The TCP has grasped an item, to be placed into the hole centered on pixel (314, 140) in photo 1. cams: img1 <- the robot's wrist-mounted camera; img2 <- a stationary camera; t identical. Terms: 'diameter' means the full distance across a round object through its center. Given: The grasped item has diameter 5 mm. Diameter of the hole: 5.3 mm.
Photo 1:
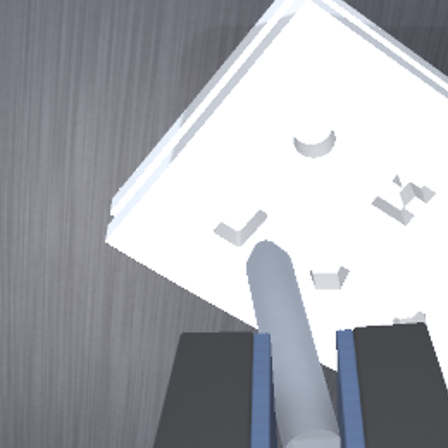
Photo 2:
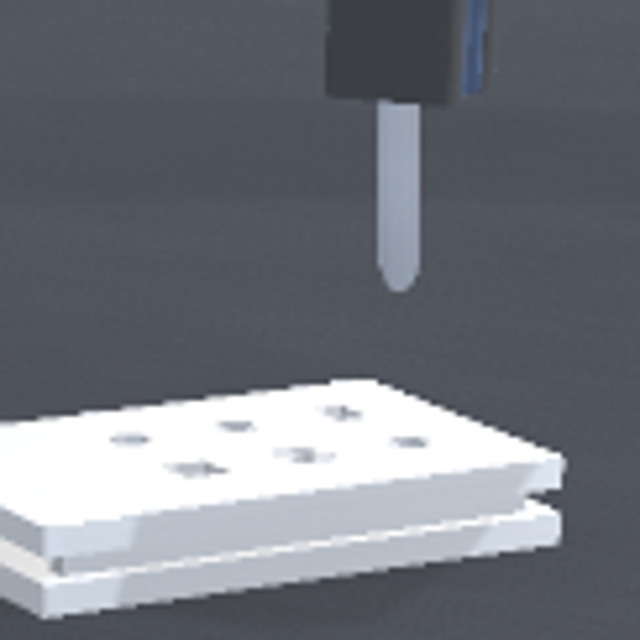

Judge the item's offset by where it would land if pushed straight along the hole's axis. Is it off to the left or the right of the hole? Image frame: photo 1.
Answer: left
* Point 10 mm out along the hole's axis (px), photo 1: (323, 182)
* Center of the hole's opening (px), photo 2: (408, 441)
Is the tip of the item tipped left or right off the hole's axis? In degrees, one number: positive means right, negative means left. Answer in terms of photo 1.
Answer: -5
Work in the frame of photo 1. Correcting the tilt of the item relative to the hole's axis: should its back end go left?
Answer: Yes
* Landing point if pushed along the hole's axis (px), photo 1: (258, 171)
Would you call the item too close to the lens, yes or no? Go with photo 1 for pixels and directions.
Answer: No
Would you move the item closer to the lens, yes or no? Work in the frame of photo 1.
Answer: Yes
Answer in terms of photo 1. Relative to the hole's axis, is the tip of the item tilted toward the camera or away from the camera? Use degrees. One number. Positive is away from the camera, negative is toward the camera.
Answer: -1
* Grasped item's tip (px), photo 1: (264, 249)
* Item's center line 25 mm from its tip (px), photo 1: (303, 407)
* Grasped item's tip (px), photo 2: (399, 287)
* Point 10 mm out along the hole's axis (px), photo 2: (411, 360)
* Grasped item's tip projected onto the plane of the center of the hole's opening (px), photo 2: (395, 424)
